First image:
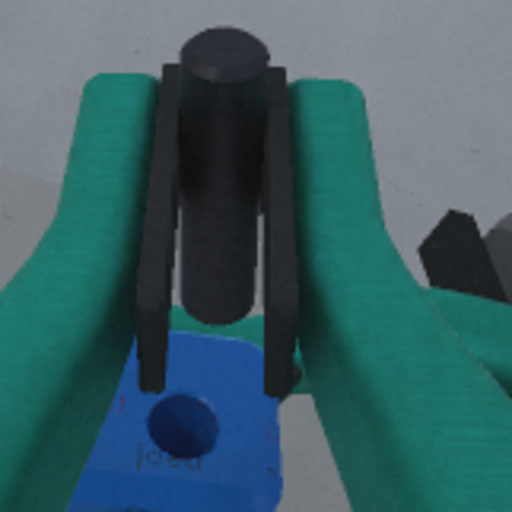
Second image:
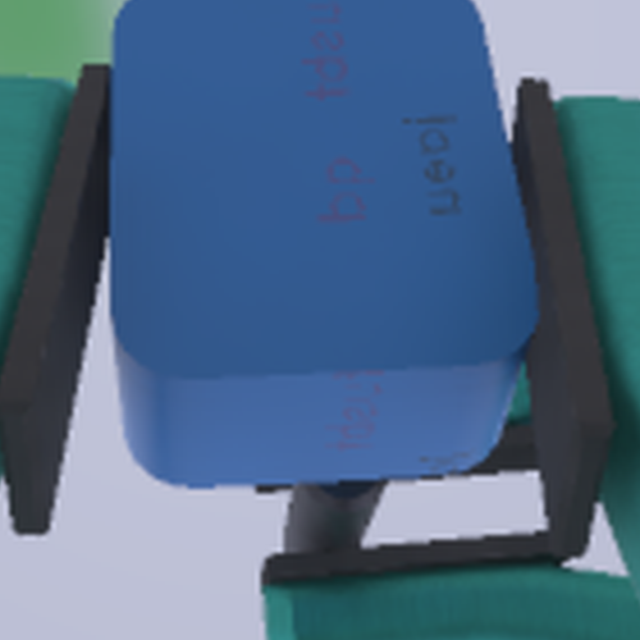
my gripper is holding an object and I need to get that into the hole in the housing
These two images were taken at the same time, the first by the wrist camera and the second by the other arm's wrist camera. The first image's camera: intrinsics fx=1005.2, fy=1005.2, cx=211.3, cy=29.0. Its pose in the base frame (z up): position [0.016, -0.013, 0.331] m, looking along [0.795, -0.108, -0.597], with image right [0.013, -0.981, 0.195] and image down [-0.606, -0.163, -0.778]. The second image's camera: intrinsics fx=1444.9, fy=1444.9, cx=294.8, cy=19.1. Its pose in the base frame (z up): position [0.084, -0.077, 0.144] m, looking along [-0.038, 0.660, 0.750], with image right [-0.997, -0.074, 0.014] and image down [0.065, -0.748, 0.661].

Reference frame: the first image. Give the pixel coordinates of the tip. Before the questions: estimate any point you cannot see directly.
(217, 300)

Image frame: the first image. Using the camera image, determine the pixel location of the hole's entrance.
(184, 424)

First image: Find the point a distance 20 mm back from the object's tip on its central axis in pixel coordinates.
(222, 145)

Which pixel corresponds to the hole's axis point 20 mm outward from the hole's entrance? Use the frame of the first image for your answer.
(219, 305)

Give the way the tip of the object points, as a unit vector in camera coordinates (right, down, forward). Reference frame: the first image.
[-0.02, 0.83, 0.56]

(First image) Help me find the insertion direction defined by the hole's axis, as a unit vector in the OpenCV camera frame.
[-0.19, 0.81, 0.55]

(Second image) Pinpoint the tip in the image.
(345, 461)

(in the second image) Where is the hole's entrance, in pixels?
(346, 326)

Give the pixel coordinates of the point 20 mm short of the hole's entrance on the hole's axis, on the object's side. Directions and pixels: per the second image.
(329, 457)

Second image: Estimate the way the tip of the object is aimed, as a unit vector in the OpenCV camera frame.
[0.05, -0.52, -0.85]

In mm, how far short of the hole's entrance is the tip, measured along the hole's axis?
22.3 mm

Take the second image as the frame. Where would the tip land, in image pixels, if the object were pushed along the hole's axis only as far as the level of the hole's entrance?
(367, 316)

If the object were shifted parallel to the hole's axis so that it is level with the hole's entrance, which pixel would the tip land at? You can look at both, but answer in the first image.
(177, 435)

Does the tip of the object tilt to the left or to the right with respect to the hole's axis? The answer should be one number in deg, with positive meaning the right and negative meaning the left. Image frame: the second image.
2

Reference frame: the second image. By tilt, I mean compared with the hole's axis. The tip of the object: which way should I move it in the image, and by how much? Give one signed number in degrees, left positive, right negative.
2°

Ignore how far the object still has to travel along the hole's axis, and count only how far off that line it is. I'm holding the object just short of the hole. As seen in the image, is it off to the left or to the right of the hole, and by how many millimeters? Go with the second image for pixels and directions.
To the right, 1.3 mm

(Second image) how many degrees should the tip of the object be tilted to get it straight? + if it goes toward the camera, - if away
-10°

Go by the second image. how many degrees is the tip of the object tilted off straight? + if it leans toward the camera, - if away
+10°

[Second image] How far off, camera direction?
1.0 mm too far from the camera.

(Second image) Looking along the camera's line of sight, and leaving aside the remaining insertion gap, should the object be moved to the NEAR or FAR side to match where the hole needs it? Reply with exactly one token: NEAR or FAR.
NEAR
